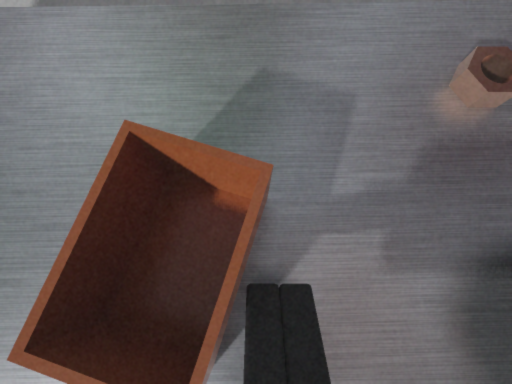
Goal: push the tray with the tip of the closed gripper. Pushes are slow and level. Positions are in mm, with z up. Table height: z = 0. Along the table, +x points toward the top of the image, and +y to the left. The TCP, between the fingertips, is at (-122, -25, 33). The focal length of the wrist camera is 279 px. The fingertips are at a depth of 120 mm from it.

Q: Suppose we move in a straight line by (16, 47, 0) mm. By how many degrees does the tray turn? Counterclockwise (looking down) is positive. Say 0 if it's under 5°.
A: 0
